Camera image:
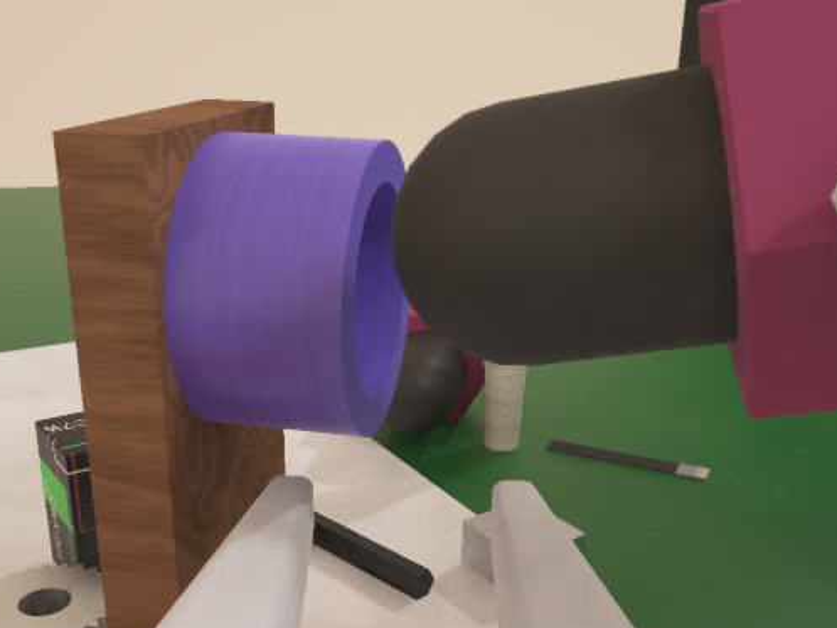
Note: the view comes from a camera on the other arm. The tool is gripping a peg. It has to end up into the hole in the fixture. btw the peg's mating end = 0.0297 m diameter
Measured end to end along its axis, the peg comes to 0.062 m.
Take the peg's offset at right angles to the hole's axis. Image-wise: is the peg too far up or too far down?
Too far up
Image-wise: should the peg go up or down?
Down
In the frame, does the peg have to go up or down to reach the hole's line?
It has to go down in the frame.
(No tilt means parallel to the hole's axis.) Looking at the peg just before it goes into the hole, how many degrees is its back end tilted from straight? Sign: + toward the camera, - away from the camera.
+3°
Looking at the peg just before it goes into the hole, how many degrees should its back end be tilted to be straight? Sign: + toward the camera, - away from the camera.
-3°
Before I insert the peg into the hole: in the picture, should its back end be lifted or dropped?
Dropped
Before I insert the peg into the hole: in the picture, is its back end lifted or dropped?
Lifted
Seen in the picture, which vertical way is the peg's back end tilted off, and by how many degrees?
Up, 12°
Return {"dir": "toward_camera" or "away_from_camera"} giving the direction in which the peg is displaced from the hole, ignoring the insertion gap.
{"dir": "toward_camera"}
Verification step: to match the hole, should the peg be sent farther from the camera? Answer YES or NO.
YES
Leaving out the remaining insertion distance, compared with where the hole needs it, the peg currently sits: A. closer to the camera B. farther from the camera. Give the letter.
A
